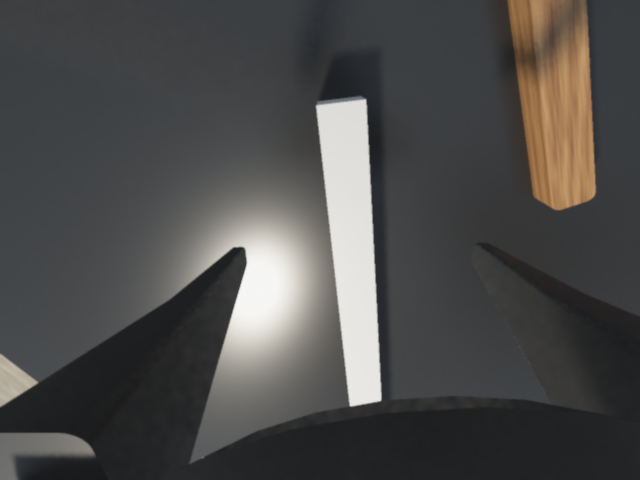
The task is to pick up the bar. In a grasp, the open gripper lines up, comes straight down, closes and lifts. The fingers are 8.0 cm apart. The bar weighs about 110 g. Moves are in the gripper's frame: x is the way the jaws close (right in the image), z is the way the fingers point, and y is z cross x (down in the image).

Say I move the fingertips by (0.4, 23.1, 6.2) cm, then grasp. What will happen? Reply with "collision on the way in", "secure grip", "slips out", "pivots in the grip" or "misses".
misses
